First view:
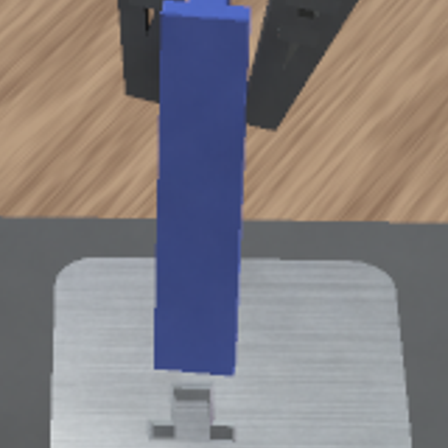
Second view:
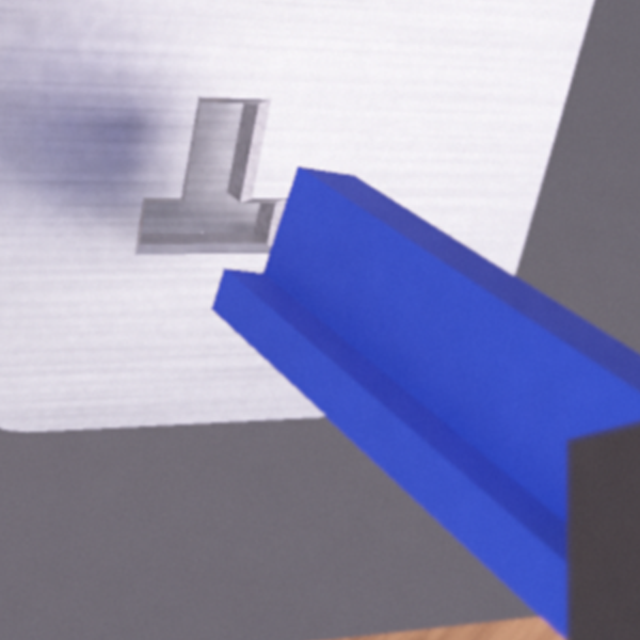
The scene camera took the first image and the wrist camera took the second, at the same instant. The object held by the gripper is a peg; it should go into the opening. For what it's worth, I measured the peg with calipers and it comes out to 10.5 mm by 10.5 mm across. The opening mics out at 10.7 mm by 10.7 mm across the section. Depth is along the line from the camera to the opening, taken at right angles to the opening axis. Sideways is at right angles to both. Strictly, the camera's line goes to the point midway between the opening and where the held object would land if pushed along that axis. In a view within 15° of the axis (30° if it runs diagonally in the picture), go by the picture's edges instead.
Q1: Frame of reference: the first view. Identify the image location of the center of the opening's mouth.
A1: x=192, y=411
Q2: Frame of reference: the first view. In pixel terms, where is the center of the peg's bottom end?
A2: x=198, y=348
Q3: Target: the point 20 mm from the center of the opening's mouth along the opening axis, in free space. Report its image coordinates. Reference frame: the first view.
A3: x=196, y=295
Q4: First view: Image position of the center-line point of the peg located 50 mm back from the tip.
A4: x=208, y=34
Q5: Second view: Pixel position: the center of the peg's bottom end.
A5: x=299, y=243
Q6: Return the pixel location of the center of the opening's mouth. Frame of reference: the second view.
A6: x=220, y=177
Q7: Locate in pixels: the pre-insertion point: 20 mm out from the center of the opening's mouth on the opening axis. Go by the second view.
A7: x=360, y=281
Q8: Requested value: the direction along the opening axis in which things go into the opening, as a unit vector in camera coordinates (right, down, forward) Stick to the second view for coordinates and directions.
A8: [-0.32, -0.46, 0.83]
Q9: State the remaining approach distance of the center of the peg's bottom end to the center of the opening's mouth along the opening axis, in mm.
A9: 11.7 mm
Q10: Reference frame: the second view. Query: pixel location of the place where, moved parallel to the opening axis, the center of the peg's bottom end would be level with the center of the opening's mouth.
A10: x=224, y=187
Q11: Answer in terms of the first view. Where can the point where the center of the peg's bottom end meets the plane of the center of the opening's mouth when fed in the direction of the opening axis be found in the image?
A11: x=195, y=415
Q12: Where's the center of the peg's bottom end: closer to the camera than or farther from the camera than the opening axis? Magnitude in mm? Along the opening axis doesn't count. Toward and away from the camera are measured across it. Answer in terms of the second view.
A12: Farther, 0.7 mm
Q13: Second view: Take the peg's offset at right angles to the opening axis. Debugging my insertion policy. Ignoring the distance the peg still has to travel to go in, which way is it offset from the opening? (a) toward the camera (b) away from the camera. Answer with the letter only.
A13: b
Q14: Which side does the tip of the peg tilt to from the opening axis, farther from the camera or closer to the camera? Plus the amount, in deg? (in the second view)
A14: 0°
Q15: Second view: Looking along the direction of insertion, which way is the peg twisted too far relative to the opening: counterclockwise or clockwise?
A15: clockwise
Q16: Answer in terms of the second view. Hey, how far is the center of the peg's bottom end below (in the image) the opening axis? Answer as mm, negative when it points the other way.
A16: 0.4
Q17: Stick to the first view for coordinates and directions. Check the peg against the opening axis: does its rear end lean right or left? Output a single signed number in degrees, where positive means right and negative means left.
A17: 0
